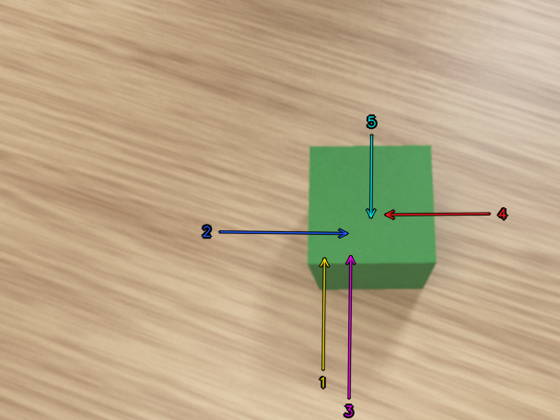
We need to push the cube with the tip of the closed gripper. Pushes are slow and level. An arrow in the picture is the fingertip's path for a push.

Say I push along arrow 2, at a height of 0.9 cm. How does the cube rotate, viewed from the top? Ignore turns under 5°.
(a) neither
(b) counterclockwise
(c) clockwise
a
